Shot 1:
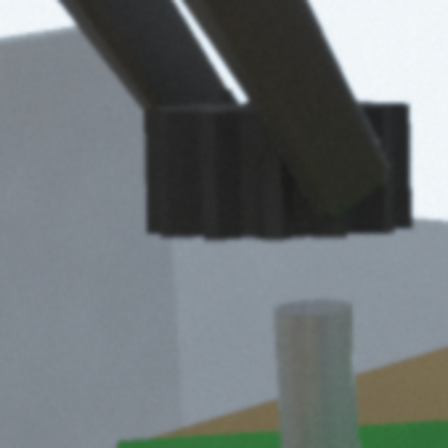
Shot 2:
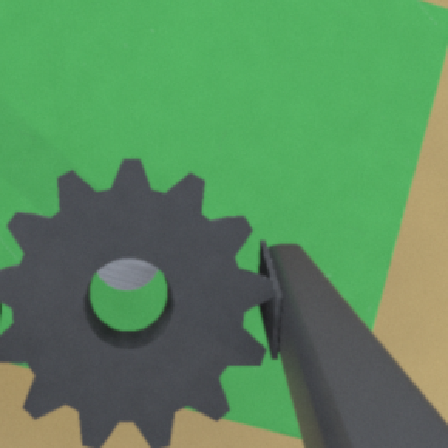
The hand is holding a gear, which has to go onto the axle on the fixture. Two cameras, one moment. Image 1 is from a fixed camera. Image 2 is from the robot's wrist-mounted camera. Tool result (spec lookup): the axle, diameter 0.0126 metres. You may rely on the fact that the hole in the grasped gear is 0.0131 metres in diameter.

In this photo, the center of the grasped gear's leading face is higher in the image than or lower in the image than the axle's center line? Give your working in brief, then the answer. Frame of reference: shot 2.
Leading end at (128, 291), axle at (127, 256)
Gap along the axis ≈ 12.9 mm
Pushed straight on, it lands at (123, 281)
Its miss has a component of 25.3 px down in the image
Scale that way ≈ 5.4 px/mm
Offset = 25.3 / 5.4 = 4.7 mm
Answer: lower
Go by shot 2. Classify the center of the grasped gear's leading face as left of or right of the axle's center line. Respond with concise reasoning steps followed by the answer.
Leading end at (128, 291), axle at (127, 256)
Gap along the axis ≈ 12.9 mm
Pushed straight on, it lands at (123, 281)
Its miss has a component of 4.0 px left
Scale that way ≈ 5.37 px/mm
Offset = 4.0 / 5.37 = 0.7 mm
Answer: left
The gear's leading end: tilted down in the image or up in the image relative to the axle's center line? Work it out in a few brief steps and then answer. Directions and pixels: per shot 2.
Leading end at (128, 291)
10 mm back along its center line: (128, 297)
If it were straight, that would be at (133, 300)
The difference has a component of 3.5 px up in the image
At about 6.36 px/mm, that's 3.5 / 6.36 = 0.6 mm
Its rear end leans asin(0.6 / 10) = 3° that way, so its leading end points down in the image
Answer: down
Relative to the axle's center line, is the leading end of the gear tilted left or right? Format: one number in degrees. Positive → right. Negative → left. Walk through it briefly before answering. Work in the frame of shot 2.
Leading end at (128, 291)
10 mm back along its center line: (128, 297)
If it were straight, that would be at (133, 300)
The difference has a component of 4.7 px left
At about 6.32 px/mm, that's 4.7 / 6.32 = 0.7 mm
Its rear end leans asin(0.7 / 10) = 4° that way, so its leading end points right
Answer: 4
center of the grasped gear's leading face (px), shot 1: (279, 229)
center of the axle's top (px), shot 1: (312, 307)
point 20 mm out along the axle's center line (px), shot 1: (306, 183)
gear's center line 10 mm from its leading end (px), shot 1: (278, 166)
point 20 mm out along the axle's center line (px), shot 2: (136, 269)
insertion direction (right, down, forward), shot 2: [-0.11, 0.02, 0.99]
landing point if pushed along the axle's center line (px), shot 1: (283, 309)
